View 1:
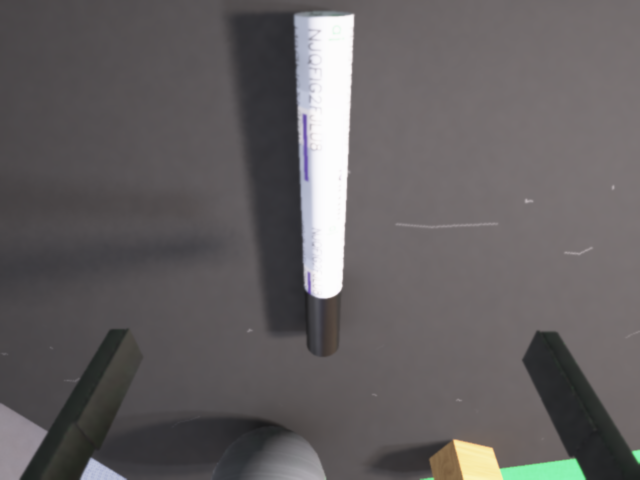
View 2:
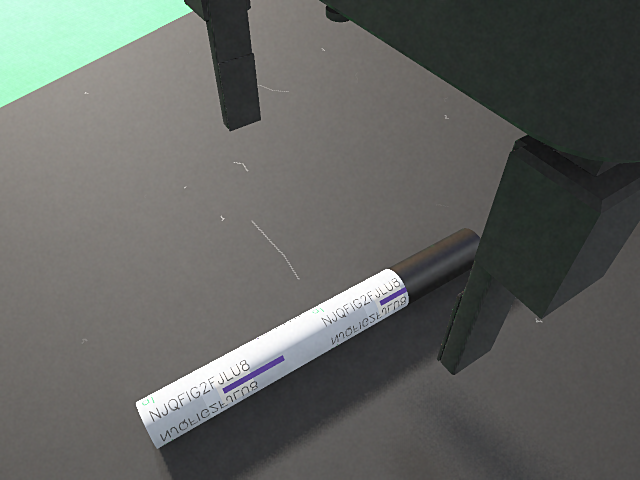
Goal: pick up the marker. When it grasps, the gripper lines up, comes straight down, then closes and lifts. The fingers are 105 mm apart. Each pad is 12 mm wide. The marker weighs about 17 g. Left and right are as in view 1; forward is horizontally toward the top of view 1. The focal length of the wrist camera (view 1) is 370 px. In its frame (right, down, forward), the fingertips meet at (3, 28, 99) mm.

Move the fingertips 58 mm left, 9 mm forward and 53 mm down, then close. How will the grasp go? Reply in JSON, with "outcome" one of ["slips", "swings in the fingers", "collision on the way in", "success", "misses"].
{"outcome": "collision on the way in"}
